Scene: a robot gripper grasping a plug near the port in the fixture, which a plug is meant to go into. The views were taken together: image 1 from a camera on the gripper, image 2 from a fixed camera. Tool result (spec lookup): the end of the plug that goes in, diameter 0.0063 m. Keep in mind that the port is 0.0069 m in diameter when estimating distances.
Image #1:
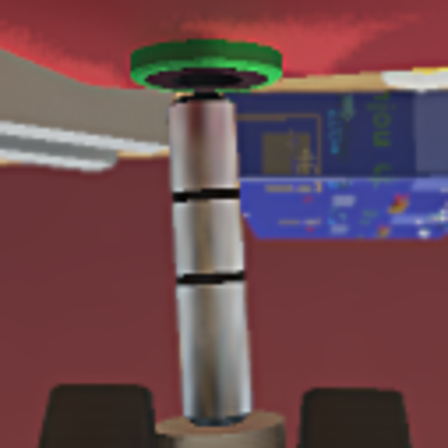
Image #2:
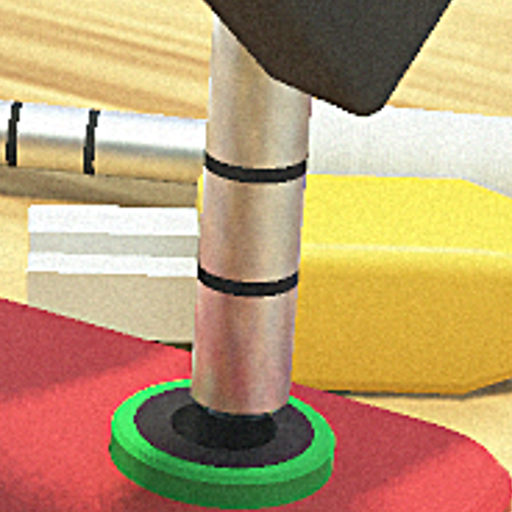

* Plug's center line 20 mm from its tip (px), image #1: (212, 310)
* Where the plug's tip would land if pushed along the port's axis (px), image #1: (200, 81)
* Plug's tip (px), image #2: (238, 406)
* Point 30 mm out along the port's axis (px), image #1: (210, 406)
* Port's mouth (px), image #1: (206, 79)
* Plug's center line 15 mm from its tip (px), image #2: (253, 187)
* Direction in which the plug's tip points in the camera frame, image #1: [-0.06, -0.99, 0.12]

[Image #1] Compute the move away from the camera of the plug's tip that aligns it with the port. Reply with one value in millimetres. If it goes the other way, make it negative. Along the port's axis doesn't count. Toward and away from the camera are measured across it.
-1
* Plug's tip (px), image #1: (200, 96)
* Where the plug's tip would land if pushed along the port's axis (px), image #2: (236, 427)
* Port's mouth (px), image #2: (223, 426)
